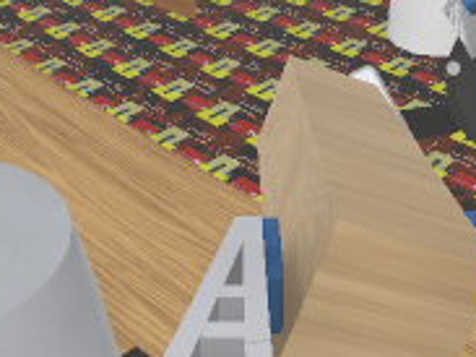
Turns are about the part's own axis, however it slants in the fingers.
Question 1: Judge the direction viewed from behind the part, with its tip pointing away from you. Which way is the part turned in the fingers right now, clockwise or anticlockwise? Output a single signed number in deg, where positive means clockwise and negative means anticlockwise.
20
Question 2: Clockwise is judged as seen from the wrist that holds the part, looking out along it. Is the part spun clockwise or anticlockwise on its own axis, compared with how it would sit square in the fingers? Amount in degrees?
Clockwise, 20°
